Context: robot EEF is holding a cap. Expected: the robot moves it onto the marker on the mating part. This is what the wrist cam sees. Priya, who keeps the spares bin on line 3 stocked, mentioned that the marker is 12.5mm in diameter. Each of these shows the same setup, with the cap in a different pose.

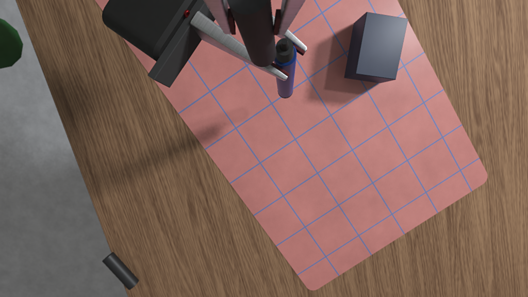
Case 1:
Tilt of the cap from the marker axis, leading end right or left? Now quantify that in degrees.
0°
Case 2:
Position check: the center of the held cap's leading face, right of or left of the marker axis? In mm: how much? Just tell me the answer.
Left, 13.9 mm

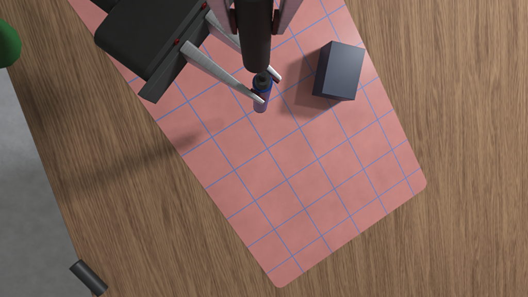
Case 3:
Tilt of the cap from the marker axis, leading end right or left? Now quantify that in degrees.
Right, 2°
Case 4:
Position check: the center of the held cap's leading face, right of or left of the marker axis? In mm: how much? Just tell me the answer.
Left, 5.2 mm

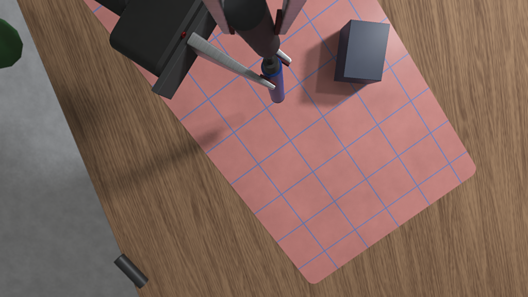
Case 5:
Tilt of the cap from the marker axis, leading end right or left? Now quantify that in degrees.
Right, 5°
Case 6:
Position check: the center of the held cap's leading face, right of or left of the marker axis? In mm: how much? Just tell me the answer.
Left, 0.1 mm

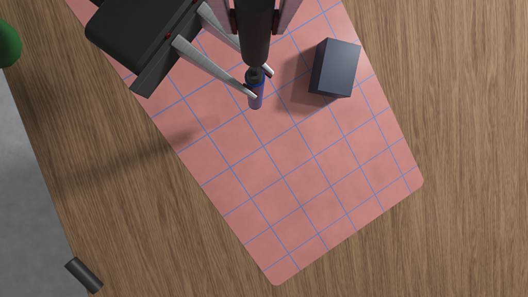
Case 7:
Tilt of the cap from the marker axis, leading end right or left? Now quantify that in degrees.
0°
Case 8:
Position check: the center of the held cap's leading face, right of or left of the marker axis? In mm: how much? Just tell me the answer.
0.0 mm

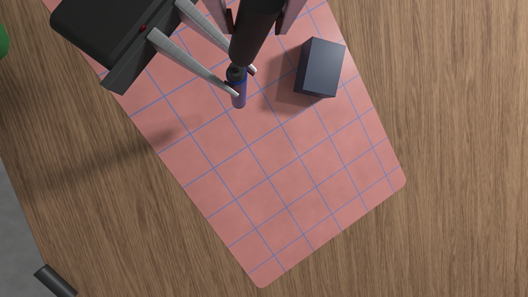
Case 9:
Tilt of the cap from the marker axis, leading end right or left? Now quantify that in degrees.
Left, 9°
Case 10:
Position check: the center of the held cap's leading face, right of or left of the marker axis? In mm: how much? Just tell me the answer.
Right, 4.1 mm

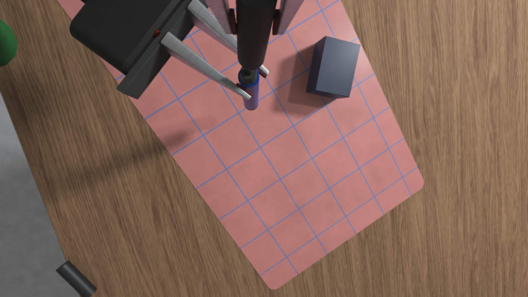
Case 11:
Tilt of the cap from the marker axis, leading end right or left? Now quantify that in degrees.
Left, 4°
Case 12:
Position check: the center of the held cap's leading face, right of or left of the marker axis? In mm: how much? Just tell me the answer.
Right, 2.5 mm

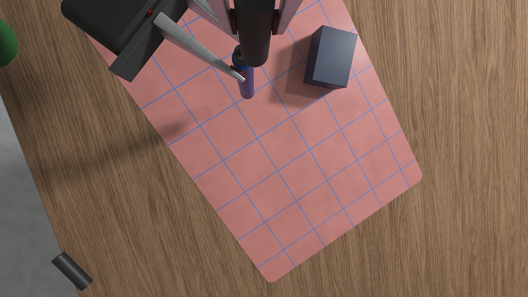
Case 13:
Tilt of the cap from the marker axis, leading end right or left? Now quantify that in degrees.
0°
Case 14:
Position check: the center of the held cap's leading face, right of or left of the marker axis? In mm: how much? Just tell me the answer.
Right, 8.4 mm

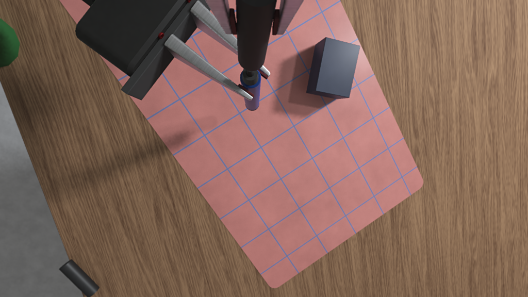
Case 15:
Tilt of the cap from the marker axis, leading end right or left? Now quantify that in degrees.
Left, 3°
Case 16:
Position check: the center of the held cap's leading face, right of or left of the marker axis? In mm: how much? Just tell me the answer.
Right, 1.3 mm
